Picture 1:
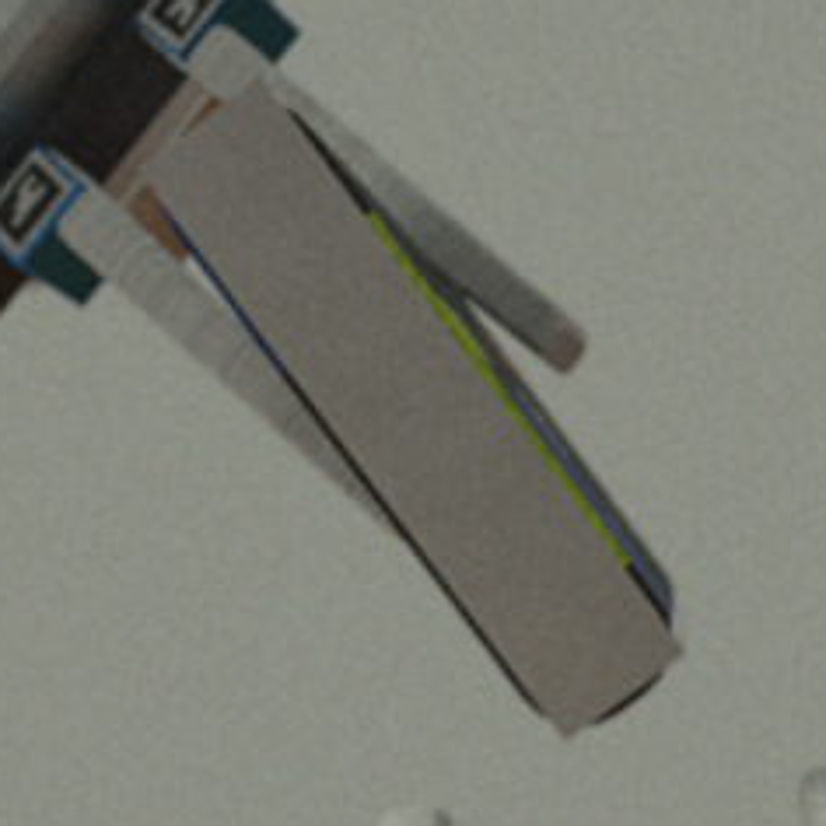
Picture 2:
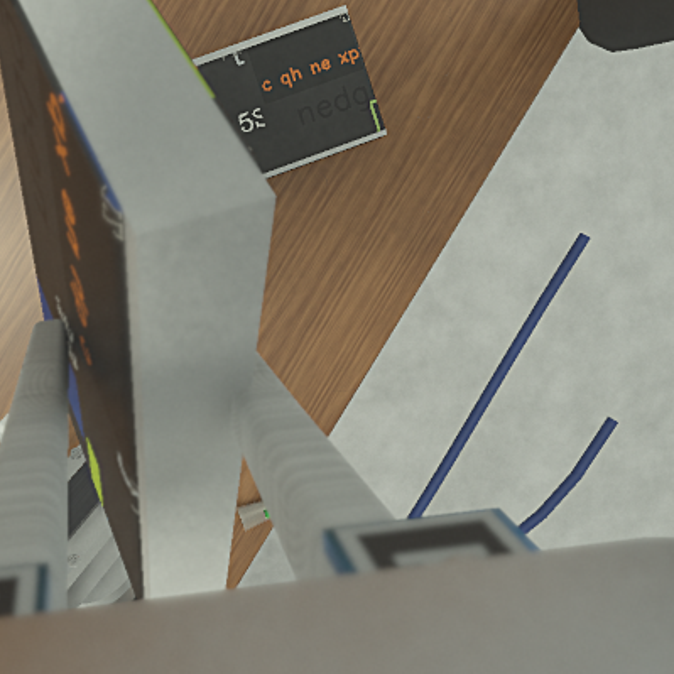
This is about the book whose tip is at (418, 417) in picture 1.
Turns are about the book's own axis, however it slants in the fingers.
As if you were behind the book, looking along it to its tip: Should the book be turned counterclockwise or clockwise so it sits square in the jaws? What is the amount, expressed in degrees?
14° clockwise

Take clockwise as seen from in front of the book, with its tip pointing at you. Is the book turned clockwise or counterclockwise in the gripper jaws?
Clockwise

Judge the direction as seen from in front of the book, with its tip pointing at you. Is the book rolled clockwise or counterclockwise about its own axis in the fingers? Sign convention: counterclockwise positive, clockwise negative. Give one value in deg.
-14

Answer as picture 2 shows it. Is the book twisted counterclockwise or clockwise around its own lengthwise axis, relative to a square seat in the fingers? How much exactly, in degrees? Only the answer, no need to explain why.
14° counterclockwise
